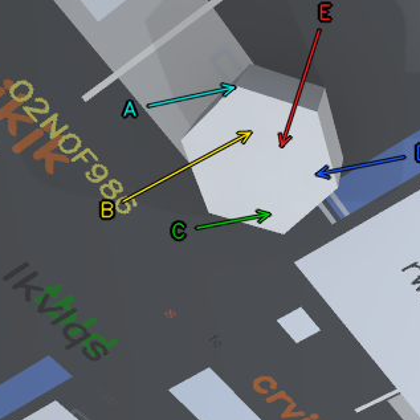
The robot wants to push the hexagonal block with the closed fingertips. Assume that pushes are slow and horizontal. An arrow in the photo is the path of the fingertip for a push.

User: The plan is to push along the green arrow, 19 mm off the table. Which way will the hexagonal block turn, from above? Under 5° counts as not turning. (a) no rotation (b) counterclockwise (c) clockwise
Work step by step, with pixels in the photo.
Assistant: The push goes from [196, 228] to [268, 214].
In the photo, it goes mostly right.
The center of mass is at [267, 149]. Projected to the push's height, it's at [264, 156].
The push's line passes below the center of mass.
Pushing right, below the center of mass, turns it counterclockwise.
Answer: b
